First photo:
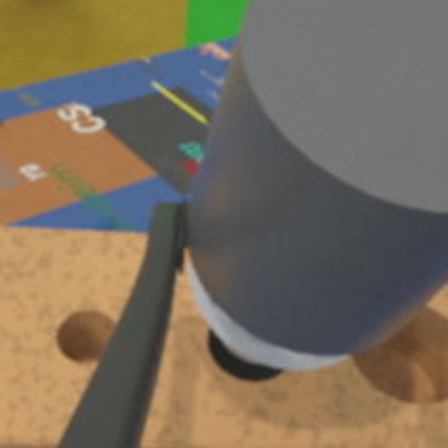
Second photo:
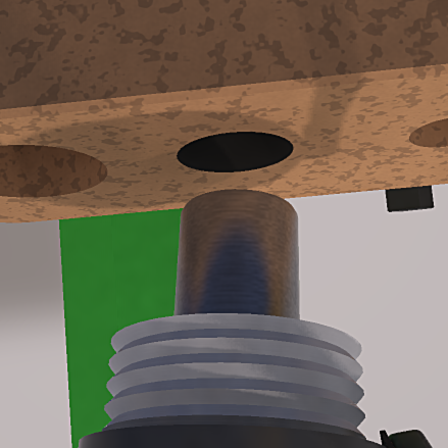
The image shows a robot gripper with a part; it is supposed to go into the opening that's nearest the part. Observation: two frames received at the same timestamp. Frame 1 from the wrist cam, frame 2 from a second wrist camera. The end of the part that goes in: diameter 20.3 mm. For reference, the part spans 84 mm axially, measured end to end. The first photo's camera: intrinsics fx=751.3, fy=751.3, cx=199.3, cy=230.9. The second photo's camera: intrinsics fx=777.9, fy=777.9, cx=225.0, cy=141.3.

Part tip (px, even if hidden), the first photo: (258, 322)
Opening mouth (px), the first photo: (250, 342)
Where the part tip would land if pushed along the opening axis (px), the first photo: (251, 349)
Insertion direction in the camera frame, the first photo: [-0.09, 0.63, 0.77]
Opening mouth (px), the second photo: (235, 153)
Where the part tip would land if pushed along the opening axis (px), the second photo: (234, 149)
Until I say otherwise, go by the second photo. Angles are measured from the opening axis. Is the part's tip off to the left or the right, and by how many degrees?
The right, 5°
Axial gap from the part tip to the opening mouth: 12 mm
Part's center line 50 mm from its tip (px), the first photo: (328, 204)
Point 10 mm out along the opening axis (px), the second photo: (239, 206)
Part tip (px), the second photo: (239, 213)
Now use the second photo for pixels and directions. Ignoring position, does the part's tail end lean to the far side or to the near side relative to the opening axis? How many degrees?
Near side, 8°
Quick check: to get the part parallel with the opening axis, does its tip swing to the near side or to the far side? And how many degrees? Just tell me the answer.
Near side, 8°
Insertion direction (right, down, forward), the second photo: [-0.07, -0.93, 0.36]
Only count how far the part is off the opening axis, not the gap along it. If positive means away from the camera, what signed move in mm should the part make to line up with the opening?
+2 mm
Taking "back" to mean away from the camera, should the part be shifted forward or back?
back
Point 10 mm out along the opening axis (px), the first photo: (257, 319)
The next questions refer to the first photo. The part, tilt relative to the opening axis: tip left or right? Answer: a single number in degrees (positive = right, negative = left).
-7
